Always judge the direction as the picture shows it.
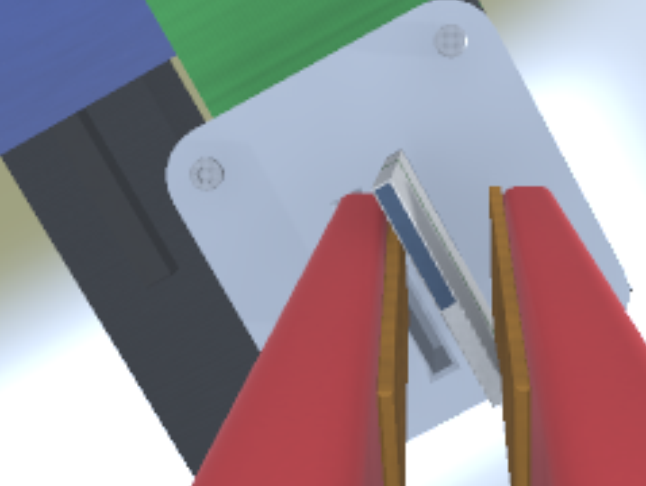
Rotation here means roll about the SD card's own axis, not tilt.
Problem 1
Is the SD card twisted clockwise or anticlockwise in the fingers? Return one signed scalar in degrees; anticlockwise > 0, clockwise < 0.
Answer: 26
